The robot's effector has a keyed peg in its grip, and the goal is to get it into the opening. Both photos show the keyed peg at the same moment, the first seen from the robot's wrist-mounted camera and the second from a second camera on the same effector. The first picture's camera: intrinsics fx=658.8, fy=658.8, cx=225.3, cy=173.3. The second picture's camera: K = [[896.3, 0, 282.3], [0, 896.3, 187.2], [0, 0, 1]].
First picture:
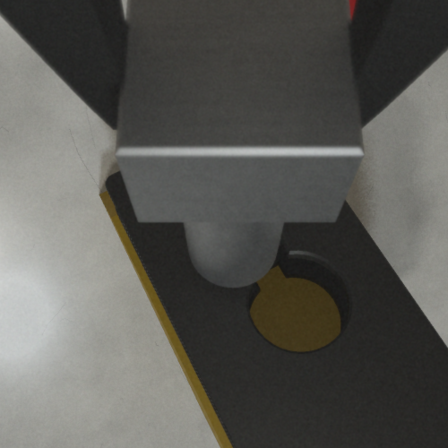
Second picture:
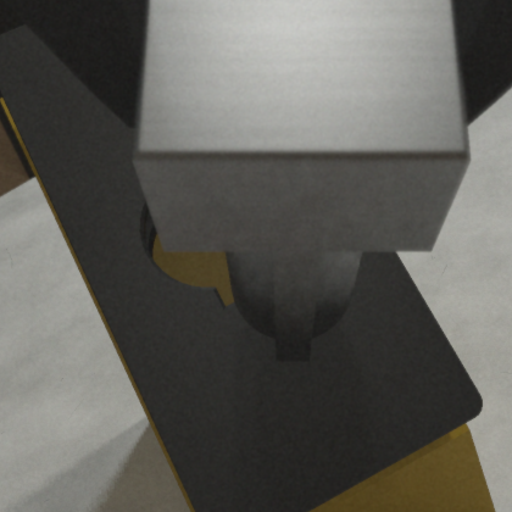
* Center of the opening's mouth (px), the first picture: (298, 300)
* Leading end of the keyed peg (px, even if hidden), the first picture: (232, 244)
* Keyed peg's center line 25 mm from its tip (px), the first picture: (233, 221)
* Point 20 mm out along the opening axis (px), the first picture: (302, 282)
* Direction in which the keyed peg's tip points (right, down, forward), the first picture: [0.00, 0.42, 0.91]
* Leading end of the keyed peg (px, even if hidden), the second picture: (292, 282)
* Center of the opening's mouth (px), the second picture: (207, 223)
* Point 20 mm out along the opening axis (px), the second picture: (204, 200)
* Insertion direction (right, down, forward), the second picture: [-0.03, 0.35, 0.93]
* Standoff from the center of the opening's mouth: 7.5 mm
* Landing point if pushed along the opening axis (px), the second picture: (291, 289)
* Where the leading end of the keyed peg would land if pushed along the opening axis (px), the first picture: (233, 252)

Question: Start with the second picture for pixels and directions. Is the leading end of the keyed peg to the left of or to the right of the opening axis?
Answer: Right

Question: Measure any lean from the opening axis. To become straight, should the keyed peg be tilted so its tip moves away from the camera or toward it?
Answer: It should be tilted so its tip moves away from the camera.

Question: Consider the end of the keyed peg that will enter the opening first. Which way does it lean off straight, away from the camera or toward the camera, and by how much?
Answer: Toward the camera, 4°

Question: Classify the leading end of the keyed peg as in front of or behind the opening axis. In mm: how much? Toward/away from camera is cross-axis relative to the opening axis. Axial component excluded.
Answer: 19.9 mm in front

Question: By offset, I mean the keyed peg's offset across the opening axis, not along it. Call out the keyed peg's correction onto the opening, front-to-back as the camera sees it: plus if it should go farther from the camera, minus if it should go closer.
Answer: +19.9 mm

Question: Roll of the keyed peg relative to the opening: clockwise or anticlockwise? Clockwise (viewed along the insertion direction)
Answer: Clockwise

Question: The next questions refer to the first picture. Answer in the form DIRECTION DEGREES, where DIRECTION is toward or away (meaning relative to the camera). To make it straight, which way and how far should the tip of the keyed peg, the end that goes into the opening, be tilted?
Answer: toward 4

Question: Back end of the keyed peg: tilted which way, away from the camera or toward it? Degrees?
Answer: Toward the camera, 4°
